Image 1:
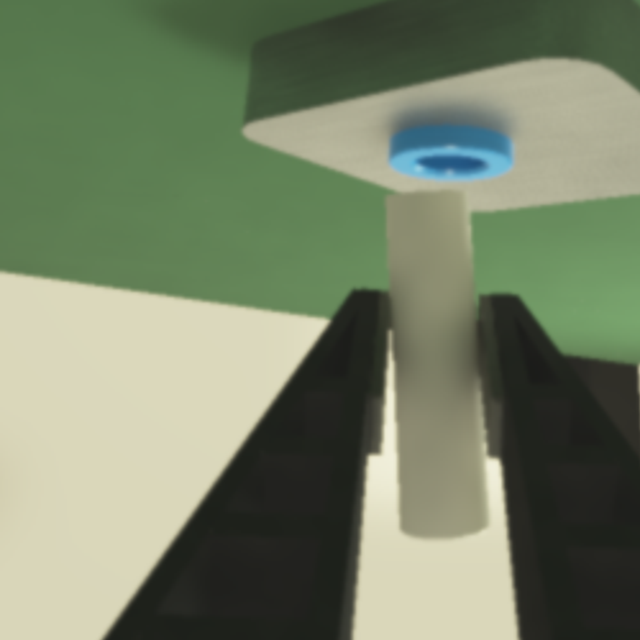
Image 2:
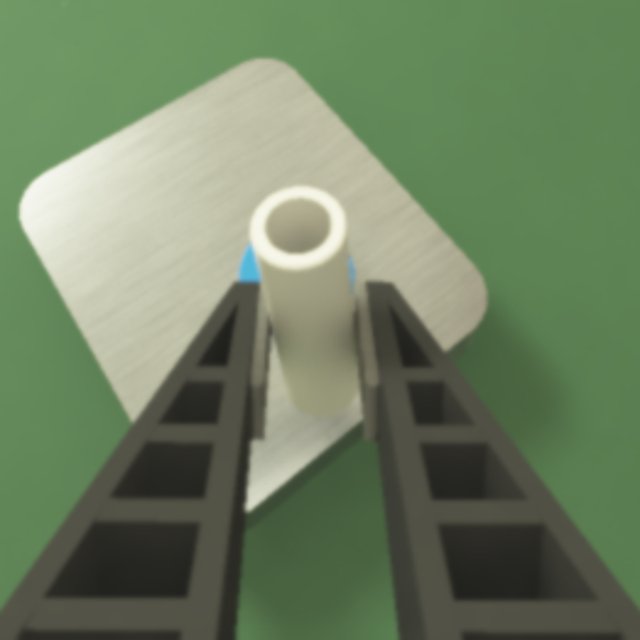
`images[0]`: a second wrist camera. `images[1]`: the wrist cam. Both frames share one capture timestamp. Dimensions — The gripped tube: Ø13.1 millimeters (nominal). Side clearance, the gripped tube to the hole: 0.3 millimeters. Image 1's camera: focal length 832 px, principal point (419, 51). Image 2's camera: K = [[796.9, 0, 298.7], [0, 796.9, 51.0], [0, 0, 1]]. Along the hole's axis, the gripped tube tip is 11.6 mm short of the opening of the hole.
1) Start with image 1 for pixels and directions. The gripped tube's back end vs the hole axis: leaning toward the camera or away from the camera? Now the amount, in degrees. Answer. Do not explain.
Away, 7.7°

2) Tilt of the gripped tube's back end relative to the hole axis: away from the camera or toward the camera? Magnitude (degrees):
Away, 7.7°

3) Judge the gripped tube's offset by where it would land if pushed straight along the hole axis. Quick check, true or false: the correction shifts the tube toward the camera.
False

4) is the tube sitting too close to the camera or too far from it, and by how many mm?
too close to the camera, 25 mm
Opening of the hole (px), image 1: (450, 165)
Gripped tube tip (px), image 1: (426, 194)
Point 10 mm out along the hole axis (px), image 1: (449, 217)
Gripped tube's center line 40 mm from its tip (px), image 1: (441, 471)
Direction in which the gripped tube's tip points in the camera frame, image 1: [-0.05, -0.96, 0.26]
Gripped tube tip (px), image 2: (322, 379)
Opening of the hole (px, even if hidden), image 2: (296, 272)
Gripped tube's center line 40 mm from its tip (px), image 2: (302, 255)
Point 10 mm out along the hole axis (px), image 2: (296, 251)
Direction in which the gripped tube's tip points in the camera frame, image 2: [0.09, 0.72, 0.68]
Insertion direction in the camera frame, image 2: [0.00, 0.63, 0.78]
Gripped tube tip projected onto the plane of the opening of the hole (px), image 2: (321, 398)
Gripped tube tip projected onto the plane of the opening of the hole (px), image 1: (428, 125)

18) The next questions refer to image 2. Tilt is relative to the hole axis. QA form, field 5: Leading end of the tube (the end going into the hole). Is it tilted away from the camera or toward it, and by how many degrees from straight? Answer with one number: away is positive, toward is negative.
-7.4°

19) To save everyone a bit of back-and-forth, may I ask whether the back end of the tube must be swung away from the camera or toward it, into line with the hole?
Toward
